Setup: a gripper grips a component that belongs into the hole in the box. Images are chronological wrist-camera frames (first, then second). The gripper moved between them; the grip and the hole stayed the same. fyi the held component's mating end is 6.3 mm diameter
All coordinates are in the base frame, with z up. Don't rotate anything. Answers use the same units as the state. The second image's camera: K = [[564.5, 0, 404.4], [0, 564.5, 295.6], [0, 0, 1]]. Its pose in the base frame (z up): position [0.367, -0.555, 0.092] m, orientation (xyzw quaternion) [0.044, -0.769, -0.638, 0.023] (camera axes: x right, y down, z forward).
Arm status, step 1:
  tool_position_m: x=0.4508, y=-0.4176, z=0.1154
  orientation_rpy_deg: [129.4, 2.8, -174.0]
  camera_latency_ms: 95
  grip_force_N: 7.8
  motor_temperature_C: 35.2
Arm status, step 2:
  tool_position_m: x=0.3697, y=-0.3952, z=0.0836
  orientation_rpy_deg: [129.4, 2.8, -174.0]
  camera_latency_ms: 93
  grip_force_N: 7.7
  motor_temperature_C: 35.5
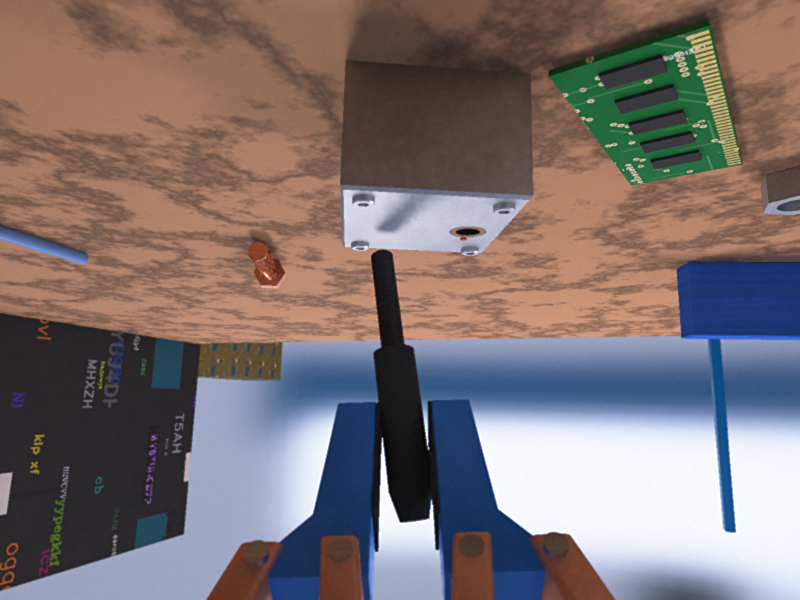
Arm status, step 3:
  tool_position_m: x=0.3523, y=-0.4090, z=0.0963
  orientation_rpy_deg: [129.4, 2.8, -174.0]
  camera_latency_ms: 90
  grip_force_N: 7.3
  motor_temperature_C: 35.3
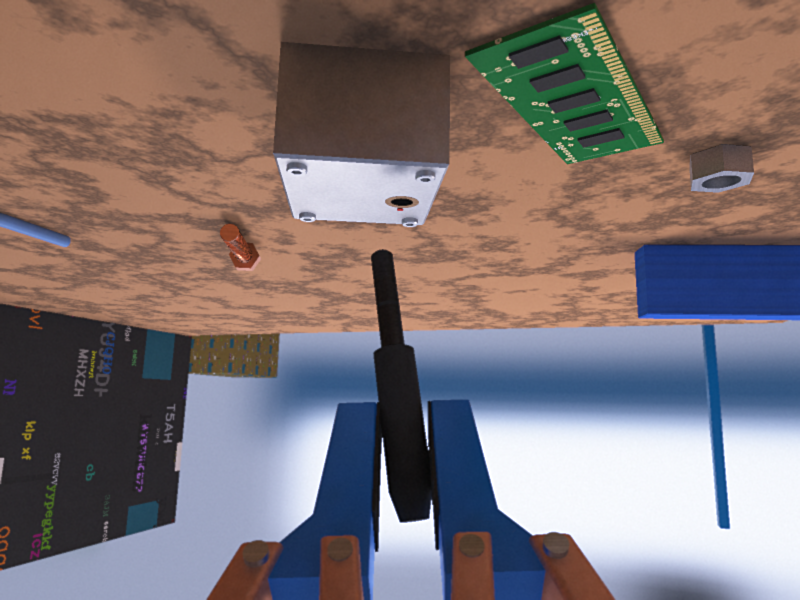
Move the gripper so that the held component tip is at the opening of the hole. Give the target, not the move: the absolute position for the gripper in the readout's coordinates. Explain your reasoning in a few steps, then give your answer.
Now at x=0.3523, y=-0.4090, z=0.0963
Move by x=-0.0061, y=0.0066, z=-0.0181
x: 0.3523 - 0.0061 = 0.3462
y: -0.4090 + 0.0066 = -0.4024
z: 0.0963 - 0.0181 = 0.0782
So: x=0.3462, y=-0.4024, z=0.0782

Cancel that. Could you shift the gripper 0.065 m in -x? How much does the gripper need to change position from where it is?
x=-0.0650, y=0.0000, z=0.0000

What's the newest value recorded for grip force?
7.3 N

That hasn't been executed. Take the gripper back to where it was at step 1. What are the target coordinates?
x=0.4508, y=-0.4176, z=0.1154
